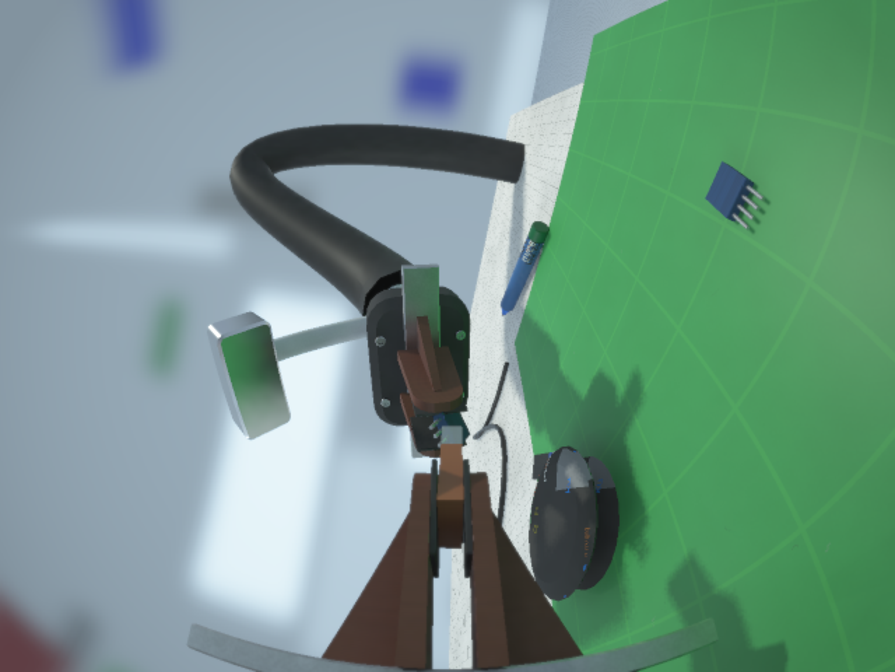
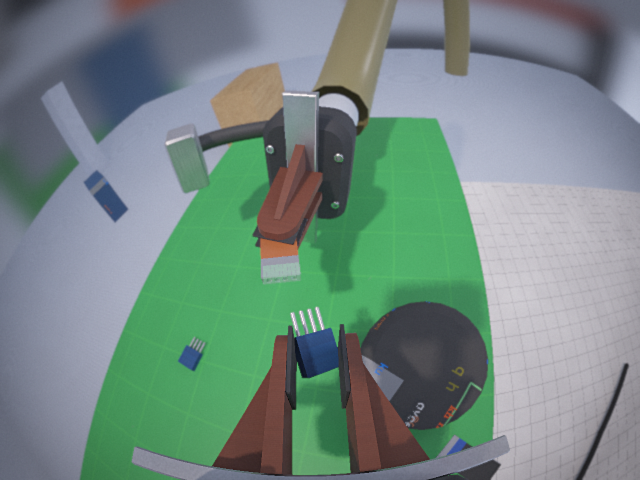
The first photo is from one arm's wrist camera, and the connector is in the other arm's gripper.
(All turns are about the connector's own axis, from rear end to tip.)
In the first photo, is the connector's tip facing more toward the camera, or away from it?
toward
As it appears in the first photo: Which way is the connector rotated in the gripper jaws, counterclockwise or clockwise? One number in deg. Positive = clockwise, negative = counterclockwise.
-32
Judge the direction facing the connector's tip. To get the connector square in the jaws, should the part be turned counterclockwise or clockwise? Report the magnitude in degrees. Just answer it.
32° clockwise
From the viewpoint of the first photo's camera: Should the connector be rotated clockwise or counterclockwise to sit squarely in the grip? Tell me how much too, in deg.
32° clockwise
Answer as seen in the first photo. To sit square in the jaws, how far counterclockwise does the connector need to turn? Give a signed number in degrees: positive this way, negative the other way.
-32
